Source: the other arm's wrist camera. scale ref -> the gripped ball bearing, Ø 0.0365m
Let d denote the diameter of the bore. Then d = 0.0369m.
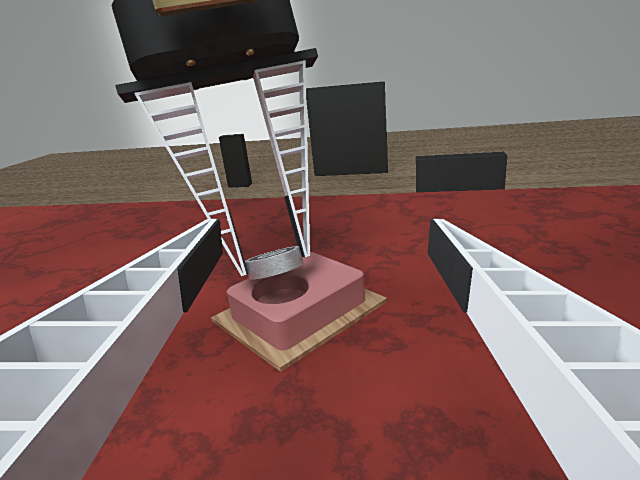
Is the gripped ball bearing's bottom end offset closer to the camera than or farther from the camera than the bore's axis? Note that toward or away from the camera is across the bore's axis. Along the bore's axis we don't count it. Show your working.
Bottom at (276, 270), bore at (280, 288)
Gap along the axis ≈ 9.6 mm
Pushed straight in, it lands at (278, 283)
Its miss has a component of 4.7 px farther from the camera
Scale that way ≈ 0.74 px/mm
Offset = 4.7 / 0.74 = 6.4 mm
Answer: Farther
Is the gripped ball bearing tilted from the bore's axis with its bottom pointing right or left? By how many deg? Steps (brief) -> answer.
Bottom at (276, 270)
10 mm back along its center line: (272, 255)
If it were straight, that would be at (274, 256)
The difference has a component of 1.8 px left
At about 1.57 px/mm, that's 1.8 / 1.57 = 1.1 mm
Its back end leans asin(1.1 / 10) = 6° that way, so its bottom points right
Answer: 6° right
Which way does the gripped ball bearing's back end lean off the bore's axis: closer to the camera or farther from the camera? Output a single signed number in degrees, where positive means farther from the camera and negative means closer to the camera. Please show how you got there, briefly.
Bottom at (276, 270)
10 mm back along its center line: (272, 255)
If it were straight, that would be at (274, 256)
The difference has a component of 2.1 px farther from the camera
At about 0.65 px/mm, that's 2.1 / 0.65 = 3.2 mm
Its back end leans asin(3.2 / 10) = 19° that way, so its bottom points closer to the camera
Answer: 19
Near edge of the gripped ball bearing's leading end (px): (276, 274)
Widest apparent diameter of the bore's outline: 57 px
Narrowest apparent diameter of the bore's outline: 28 px
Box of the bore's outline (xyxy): [251, 274, 308, 303]
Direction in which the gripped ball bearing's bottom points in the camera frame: [0.26, 0.96, 0.09]
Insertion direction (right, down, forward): [0.10, 0.91, 0.40]
